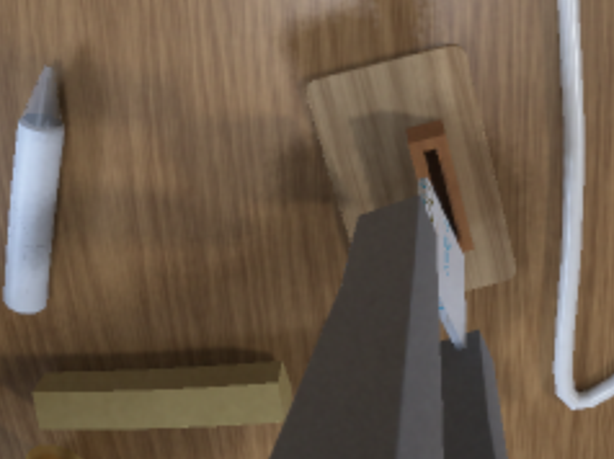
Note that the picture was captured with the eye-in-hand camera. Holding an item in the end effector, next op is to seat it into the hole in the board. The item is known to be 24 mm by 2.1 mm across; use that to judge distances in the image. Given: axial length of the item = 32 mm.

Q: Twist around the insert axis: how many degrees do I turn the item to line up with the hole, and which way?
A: 7.8°, clockwise
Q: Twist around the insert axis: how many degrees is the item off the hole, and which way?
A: 7.8°, counterclockwise
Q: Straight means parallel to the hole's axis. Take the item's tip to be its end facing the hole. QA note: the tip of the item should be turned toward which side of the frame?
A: Left
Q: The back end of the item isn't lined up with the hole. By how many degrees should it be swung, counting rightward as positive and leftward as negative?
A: +6.5°
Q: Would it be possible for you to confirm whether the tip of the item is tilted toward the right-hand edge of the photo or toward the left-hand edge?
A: It is tilted toward the right-hand edge.
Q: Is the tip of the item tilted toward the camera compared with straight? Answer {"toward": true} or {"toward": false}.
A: {"toward": true}
